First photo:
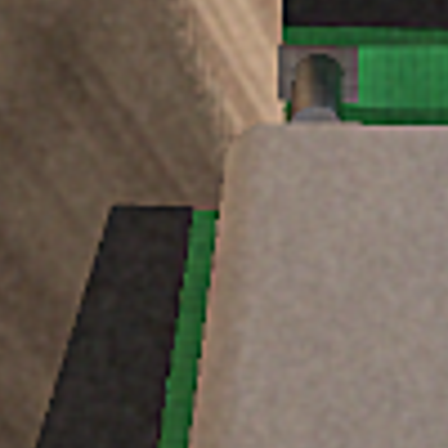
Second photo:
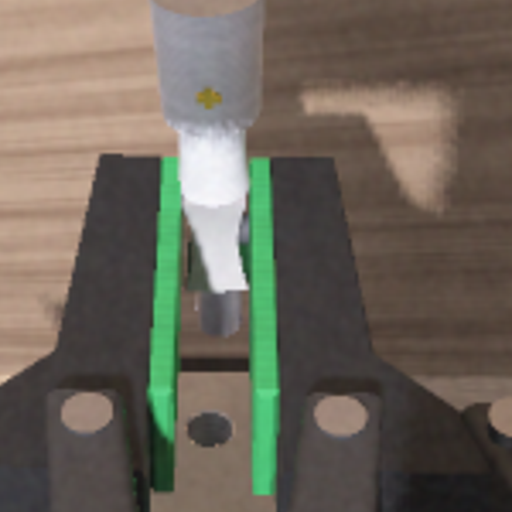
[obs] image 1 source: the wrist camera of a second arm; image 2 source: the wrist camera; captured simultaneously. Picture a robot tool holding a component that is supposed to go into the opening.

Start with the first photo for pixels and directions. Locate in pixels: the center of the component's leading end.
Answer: [315, 126]
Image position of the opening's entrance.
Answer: [330, 218]
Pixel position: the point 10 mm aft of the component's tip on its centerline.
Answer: [318, 65]
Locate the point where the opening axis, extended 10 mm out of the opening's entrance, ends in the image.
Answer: [334, 151]
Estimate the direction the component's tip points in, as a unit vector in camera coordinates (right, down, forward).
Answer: [-0.02, 0.56, -0.83]
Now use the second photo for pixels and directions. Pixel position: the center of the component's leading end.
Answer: [219, 321]
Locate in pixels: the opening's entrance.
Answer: [209, 428]
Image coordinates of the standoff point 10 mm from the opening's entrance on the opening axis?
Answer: [210, 368]
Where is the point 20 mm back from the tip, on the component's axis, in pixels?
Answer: [214, 186]
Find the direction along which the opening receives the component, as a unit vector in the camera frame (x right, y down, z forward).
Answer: [0.00, 0.86, 0.51]
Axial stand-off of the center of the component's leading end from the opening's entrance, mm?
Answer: 15.4 mm
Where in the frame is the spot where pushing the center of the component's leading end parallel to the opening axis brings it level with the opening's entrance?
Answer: [218, 415]
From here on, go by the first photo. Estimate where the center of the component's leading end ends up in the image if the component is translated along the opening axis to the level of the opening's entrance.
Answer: [308, 227]
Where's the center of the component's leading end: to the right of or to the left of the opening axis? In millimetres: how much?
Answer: 1.9 mm left
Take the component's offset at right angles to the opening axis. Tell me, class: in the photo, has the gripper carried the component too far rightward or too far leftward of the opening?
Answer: It has carried it too far leftward.
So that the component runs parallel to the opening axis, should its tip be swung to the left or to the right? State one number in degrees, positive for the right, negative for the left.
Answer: -0.3
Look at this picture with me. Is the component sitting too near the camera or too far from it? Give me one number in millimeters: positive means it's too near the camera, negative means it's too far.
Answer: -1.1 mm
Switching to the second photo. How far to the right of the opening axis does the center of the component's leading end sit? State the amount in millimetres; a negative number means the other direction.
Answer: 1.0
